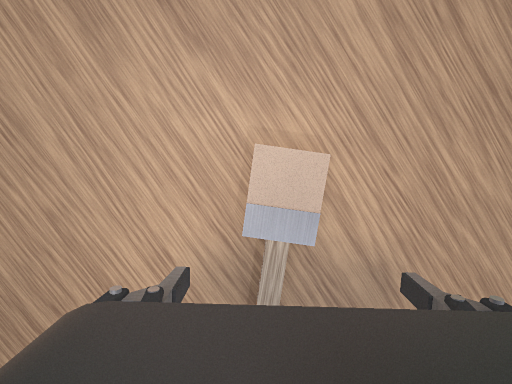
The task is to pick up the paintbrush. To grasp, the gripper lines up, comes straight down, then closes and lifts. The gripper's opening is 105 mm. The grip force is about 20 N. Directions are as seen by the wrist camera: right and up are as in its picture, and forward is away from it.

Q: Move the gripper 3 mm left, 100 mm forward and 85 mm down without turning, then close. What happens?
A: It's held firmly, and lifts cleanly.

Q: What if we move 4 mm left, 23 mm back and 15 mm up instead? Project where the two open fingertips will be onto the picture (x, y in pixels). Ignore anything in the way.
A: (168, 257) and (418, 263)

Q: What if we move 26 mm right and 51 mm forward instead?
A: (244, 253) and (399, 257)

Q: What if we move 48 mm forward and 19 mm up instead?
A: (206, 226) and (363, 229)

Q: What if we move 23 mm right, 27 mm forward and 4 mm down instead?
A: (239, 268) and (416, 273)

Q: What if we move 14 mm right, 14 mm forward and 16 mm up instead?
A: (221, 239) and (413, 243)

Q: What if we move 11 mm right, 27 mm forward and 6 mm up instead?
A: (218, 252) and (395, 256)

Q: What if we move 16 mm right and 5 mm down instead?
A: (221, 286) and (432, 291)
